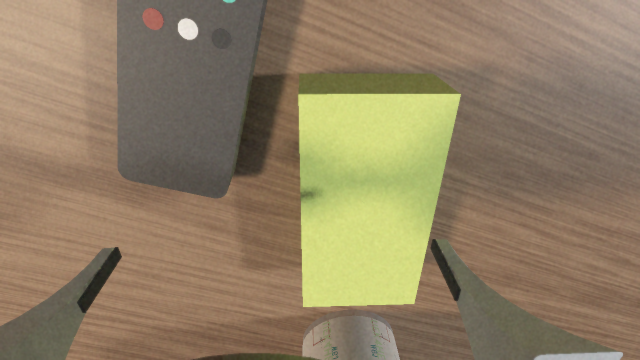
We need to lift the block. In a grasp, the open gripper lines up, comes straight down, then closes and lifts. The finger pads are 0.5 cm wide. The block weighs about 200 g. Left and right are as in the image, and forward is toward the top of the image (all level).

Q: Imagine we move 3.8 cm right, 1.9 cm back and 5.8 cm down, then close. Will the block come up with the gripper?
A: Yes

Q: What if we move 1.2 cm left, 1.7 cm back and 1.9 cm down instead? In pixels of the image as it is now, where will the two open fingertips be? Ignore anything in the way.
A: [125, 251] and [381, 244]

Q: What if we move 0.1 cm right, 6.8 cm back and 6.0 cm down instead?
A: [204, 268] and [382, 263]

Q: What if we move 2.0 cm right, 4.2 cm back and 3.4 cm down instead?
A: [221, 267] and [435, 261]

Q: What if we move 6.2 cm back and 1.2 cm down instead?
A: [173, 336] and [400, 328]

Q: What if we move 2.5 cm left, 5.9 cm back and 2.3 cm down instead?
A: [125, 314] and [345, 307]

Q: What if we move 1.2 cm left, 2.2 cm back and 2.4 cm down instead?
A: [133, 253] and [378, 246]

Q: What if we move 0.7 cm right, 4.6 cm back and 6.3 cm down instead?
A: [210, 235] and [395, 230]
